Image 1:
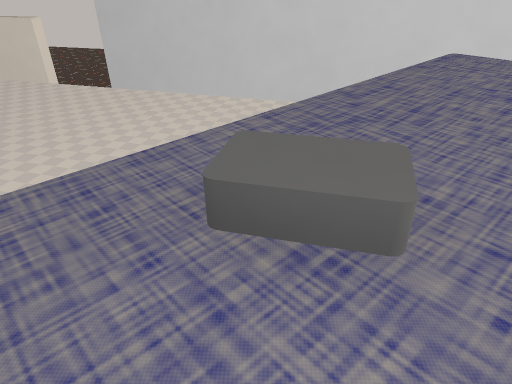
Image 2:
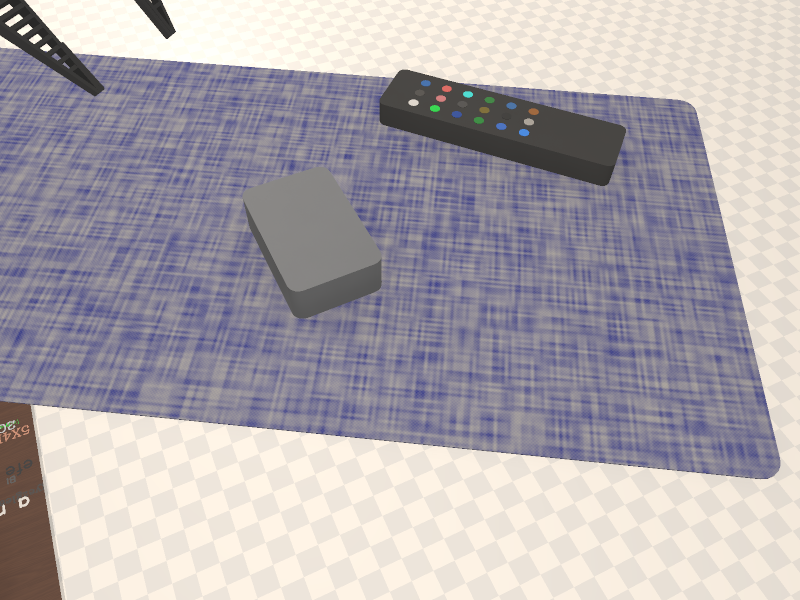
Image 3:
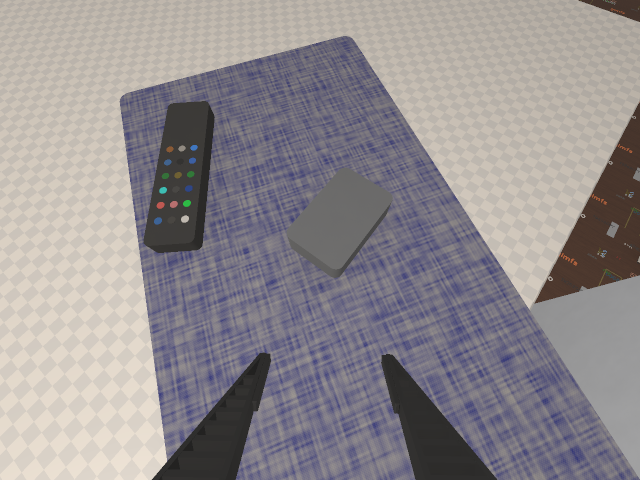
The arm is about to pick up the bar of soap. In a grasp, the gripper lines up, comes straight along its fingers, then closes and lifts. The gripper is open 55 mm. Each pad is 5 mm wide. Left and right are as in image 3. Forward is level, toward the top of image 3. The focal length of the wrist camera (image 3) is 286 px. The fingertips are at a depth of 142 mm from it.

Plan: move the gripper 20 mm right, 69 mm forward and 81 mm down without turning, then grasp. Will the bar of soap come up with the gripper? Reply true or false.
false
